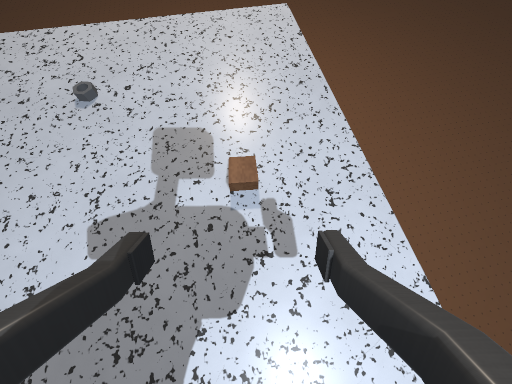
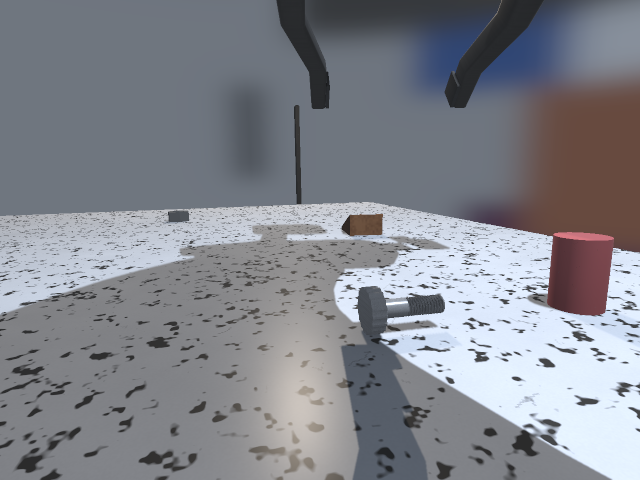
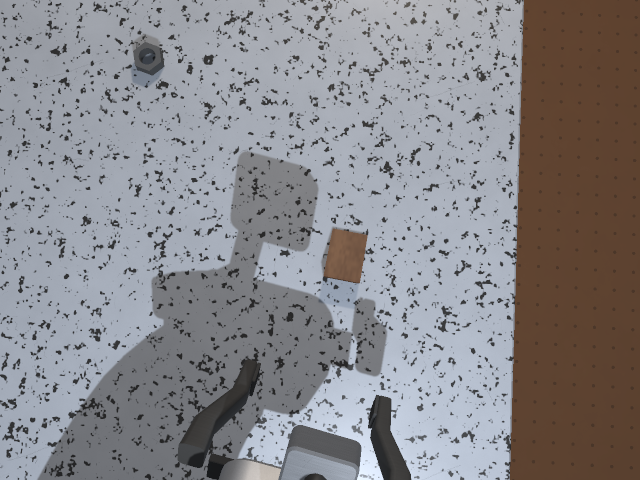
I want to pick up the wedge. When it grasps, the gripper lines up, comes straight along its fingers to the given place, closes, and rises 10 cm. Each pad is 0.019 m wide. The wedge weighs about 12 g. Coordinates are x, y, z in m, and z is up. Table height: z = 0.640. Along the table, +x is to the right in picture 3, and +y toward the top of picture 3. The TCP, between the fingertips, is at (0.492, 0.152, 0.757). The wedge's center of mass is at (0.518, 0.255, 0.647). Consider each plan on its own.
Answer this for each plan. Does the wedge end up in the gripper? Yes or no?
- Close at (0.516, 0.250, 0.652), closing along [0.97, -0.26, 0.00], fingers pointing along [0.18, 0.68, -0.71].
Yes
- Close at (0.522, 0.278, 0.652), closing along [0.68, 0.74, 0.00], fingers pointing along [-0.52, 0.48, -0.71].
No
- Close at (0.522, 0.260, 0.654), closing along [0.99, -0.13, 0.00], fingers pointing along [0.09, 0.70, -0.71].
Yes
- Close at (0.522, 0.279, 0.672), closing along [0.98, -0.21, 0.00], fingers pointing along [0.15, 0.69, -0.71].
No
